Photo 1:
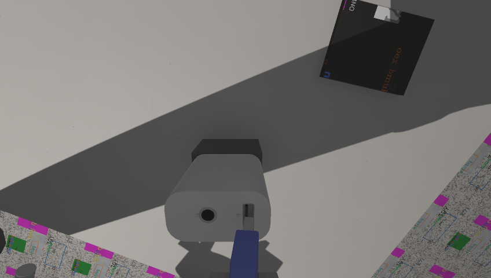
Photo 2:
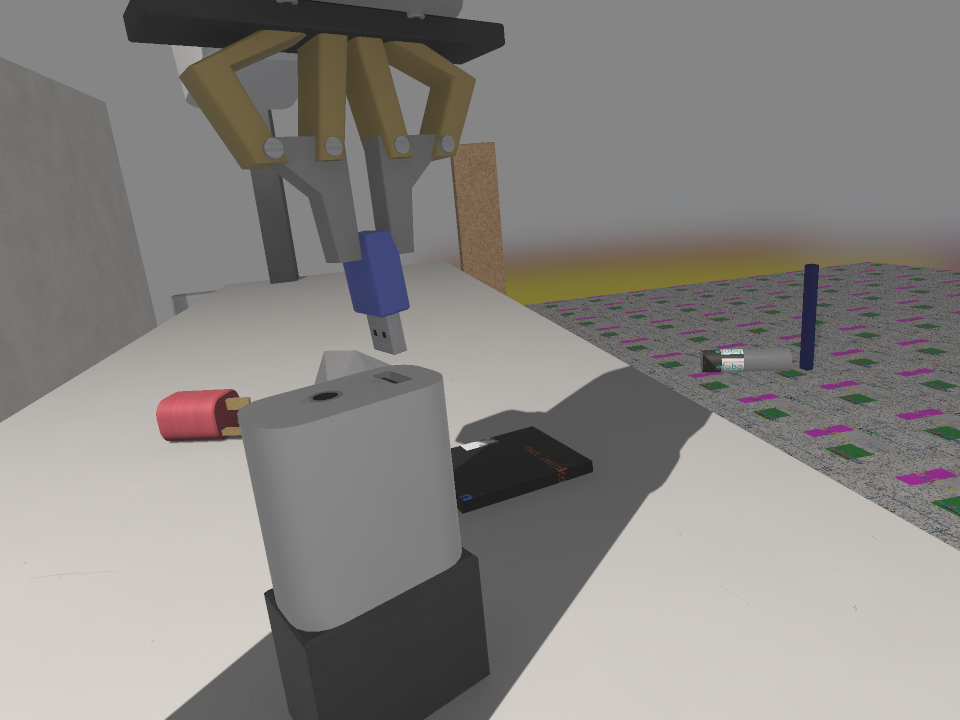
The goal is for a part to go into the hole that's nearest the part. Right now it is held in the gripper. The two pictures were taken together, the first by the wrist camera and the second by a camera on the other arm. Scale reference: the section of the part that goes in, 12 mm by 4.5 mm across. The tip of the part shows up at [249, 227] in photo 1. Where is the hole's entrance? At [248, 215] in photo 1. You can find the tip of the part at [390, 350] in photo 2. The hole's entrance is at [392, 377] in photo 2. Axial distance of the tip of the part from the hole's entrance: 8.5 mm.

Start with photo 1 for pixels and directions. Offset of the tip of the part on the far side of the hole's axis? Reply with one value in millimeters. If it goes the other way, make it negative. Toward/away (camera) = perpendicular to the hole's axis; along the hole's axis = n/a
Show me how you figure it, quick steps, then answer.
Photo 1: leading end at [249, 227], hole at [248, 215]
Photo 2: leading end at [390, 350], hole at [392, 377]
Let g be the gap along the axis, d the offset away from photo 1's camera, and s the offset to the right in photo 1
s ≈ 0.2 mm
In photo 1 it looks 5.6 mm out along the axis: 0.59 g + 0.81 d = 5.6
In photo 2 it looks 8.0 mm out along the axis: 0.96 g - 0.24 d + 0.14 s = 8.0
Solving: g = 8.5 mm, d = 0.7 mm
=> 0.7
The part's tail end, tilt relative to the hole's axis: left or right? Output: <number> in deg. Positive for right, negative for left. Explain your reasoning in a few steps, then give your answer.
Leading end at [249, 227]
20 mm back along its center line: [245, 263]
If it were straight, that would be at [250, 263]
The difference has a component of 4.8 px left
At about 2.6 px/mm, that's 4.8 / 2.6 = 1.8 mm
Its tail end leans asin(1.8 / 20) = 5° that way, so its leading end points right
=> -5
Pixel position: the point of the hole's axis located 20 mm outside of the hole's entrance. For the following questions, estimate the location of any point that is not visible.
[249, 244]
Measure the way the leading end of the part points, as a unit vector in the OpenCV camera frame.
[0.09, -0.24, 0.97]
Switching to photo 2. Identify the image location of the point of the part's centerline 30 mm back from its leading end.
[367, 247]
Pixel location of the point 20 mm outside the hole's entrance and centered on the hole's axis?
[383, 311]
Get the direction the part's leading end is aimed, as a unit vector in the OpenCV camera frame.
[0.16, 0.94, 0.31]
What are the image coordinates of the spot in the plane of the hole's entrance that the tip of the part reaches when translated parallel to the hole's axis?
[394, 377]
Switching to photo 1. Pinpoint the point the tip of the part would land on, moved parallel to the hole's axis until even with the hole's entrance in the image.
[248, 216]
